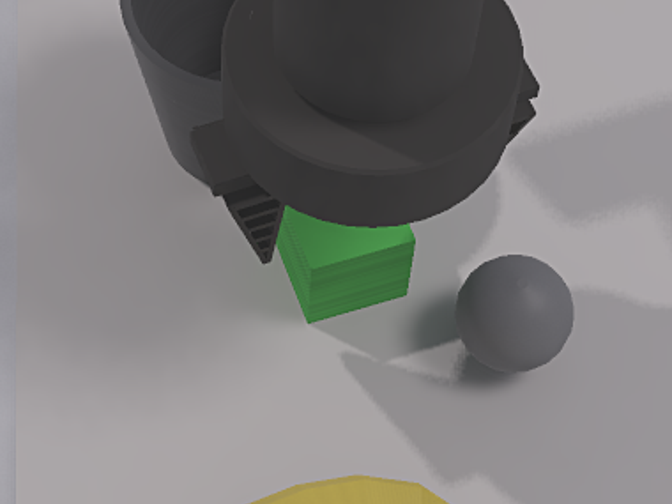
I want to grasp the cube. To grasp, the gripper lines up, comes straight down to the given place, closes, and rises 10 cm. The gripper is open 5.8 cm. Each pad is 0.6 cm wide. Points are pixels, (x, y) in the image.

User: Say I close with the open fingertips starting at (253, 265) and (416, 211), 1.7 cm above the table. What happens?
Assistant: It's held firmly, and lifts cleanly.
